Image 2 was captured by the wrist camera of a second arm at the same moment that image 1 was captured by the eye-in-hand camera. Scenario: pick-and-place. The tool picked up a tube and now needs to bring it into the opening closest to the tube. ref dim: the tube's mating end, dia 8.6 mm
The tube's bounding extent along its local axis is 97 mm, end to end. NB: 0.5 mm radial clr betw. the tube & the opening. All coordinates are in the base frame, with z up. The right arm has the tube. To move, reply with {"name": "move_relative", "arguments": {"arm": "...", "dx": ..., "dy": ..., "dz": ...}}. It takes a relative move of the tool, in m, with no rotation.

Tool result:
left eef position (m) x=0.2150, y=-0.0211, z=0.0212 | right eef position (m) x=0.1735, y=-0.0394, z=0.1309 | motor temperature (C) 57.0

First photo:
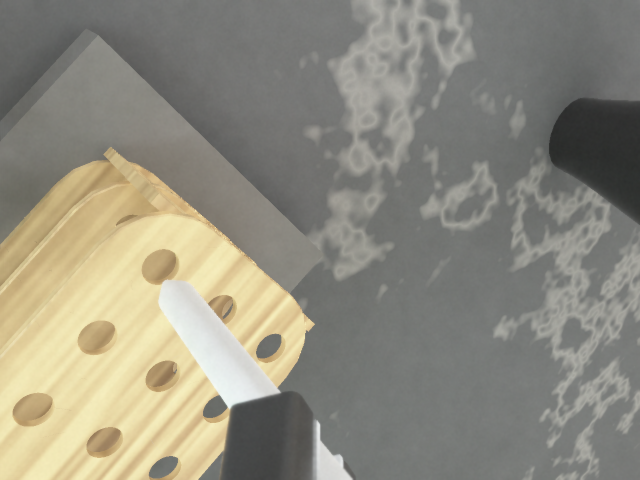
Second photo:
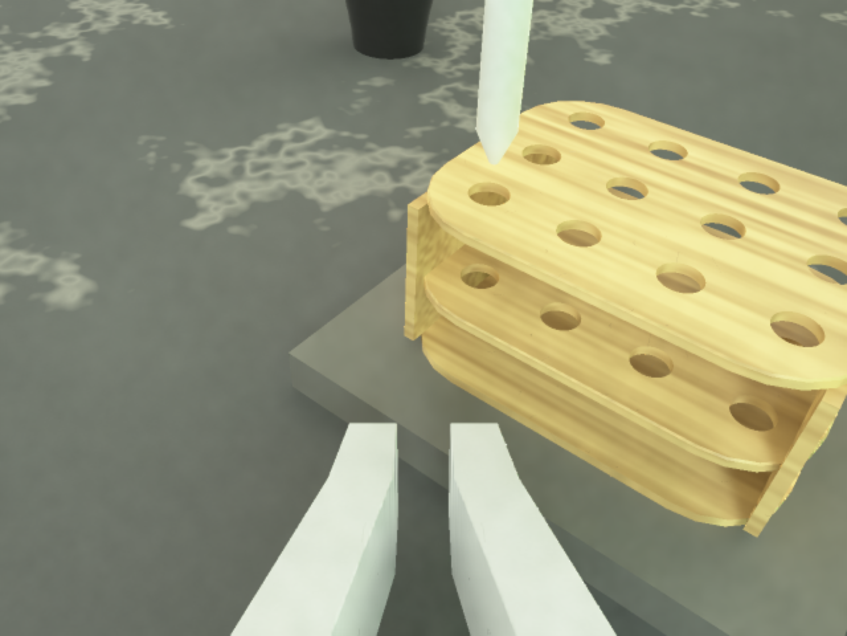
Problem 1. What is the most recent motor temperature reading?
57.0 C
